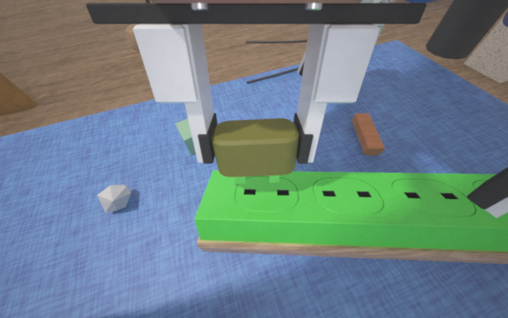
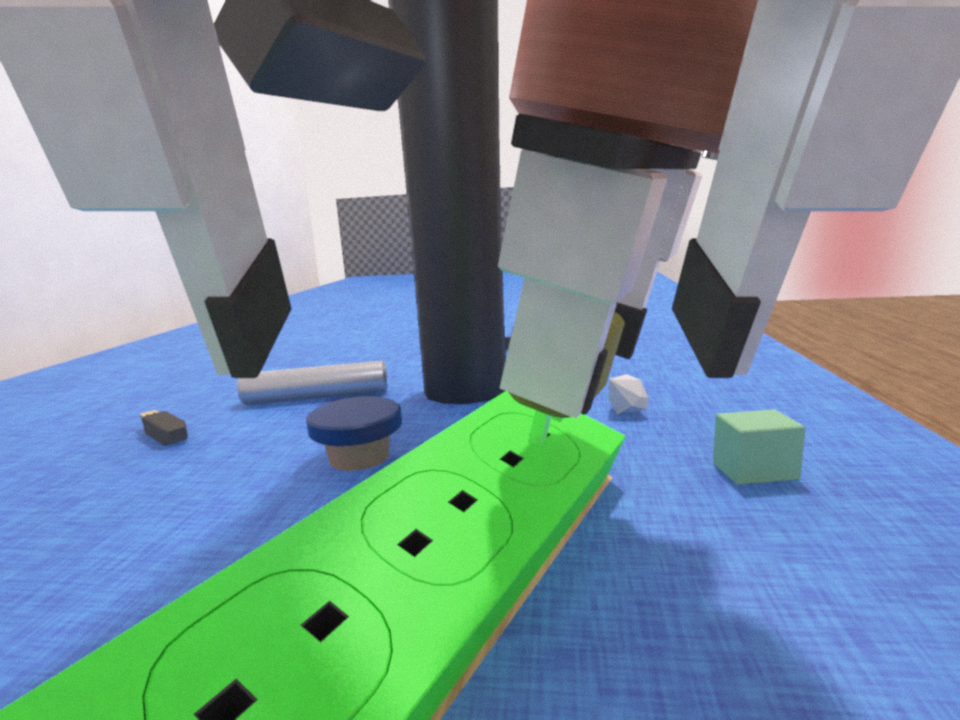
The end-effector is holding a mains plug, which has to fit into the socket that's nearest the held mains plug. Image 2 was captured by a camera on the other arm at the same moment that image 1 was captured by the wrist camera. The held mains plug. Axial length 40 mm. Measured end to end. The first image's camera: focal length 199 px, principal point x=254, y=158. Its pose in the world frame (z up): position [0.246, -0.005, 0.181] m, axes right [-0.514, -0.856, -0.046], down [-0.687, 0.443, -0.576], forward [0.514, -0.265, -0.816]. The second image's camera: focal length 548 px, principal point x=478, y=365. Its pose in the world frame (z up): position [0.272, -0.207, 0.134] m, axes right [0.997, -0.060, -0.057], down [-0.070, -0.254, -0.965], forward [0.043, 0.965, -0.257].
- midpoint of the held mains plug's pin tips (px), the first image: x=257, y=181
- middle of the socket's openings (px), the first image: x=266, y=192
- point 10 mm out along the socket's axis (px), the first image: x=266, y=180
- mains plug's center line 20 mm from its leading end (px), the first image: x=256, y=158
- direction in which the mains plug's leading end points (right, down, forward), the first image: [0.05, 0.77, 0.63]
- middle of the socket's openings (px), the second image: x=526, y=445
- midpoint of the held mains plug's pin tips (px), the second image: x=548, y=429
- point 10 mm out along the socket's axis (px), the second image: x=535, y=421
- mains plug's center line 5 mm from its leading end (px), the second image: x=551, y=416
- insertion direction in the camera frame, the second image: [-0.26, 0.87, 0.42]
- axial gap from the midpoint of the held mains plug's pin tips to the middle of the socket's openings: 0.006 m
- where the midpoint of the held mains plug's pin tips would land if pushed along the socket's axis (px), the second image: x=542, y=444
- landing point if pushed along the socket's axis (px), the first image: x=257, y=188
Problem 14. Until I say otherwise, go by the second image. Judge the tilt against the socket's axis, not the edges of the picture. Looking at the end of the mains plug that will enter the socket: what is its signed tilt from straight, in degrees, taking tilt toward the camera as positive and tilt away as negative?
2.6°
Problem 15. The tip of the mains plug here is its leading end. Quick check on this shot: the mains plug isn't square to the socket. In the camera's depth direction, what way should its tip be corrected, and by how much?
Away from the camera, 2.6°
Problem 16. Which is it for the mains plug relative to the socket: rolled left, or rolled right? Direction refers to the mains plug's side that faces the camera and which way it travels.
right
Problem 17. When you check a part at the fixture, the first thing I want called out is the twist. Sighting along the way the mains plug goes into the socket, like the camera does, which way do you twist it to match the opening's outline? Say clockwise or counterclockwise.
clockwise
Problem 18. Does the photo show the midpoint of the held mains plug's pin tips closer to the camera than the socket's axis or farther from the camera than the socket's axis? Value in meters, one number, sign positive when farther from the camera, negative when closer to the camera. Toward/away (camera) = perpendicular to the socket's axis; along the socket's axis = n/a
+0.005
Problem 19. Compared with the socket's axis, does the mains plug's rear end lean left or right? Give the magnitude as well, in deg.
5.7° left
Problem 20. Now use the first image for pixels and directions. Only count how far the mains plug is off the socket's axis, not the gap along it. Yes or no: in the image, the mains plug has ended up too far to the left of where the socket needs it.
Yes
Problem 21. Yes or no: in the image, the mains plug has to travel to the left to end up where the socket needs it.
No
